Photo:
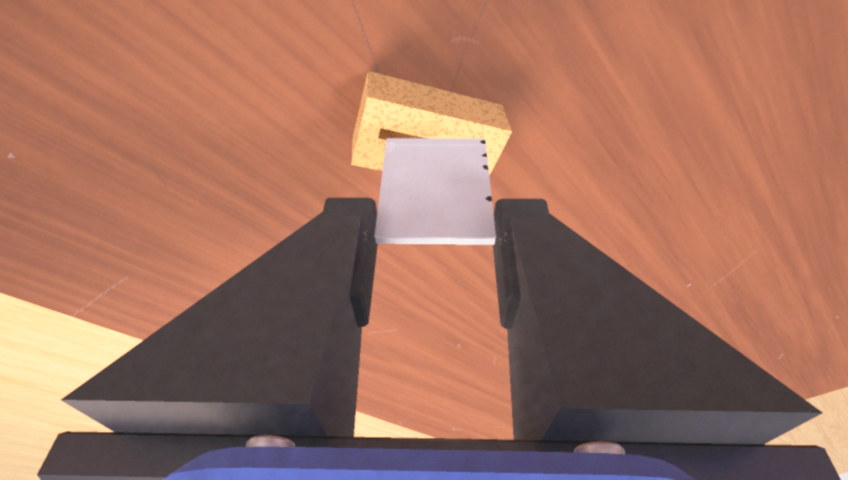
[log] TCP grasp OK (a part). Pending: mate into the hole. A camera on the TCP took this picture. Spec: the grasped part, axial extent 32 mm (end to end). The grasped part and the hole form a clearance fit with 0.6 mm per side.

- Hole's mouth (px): (423, 143)
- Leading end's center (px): (435, 141)
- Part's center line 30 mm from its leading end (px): (435, 233)
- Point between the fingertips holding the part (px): (435, 215)
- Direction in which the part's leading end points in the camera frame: [0.02, -0.76, 0.65]
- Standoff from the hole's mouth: 11.6 mm
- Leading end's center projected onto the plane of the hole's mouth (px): (431, 115)
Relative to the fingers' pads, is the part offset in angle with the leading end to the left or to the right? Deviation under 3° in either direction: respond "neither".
neither
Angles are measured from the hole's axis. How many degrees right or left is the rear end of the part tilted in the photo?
6° left.
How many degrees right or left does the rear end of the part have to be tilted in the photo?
6° right.
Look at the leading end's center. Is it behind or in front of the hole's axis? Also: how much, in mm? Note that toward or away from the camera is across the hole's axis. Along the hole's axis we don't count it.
In front, 8.1 mm
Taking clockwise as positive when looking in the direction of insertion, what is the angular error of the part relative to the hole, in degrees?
-18°
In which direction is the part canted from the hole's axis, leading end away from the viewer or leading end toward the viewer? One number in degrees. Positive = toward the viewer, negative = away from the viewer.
+2
